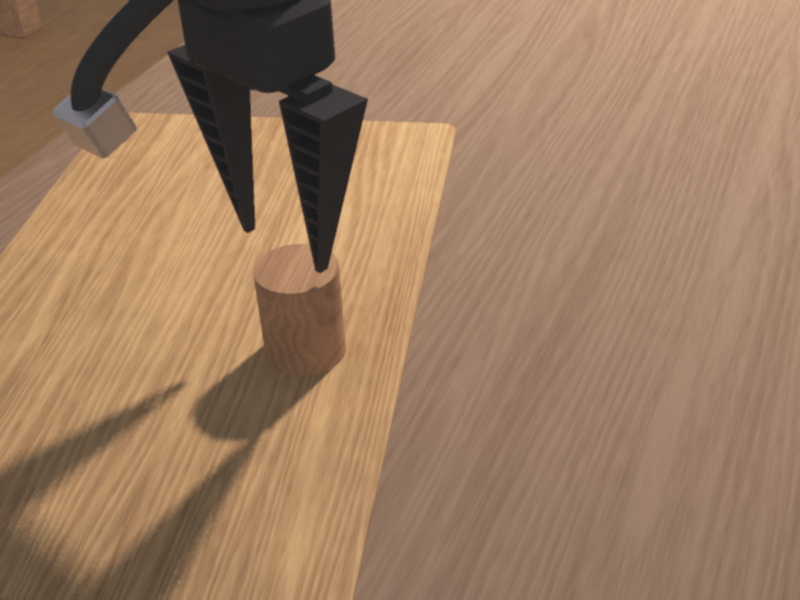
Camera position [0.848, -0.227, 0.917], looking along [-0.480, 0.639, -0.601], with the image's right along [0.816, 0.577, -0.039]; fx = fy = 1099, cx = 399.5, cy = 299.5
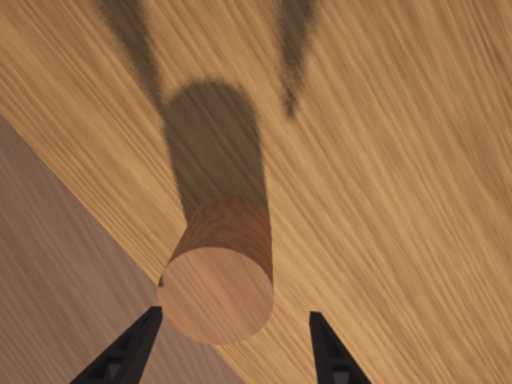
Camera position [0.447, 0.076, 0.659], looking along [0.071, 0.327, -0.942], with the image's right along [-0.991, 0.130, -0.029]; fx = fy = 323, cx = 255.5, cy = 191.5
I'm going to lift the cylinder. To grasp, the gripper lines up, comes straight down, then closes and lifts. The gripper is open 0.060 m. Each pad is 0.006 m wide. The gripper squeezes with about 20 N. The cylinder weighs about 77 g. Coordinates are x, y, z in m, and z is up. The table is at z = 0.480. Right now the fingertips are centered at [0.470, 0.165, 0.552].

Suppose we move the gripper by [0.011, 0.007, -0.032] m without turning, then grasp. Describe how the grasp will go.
It's held firmly, and lifts cleanly.
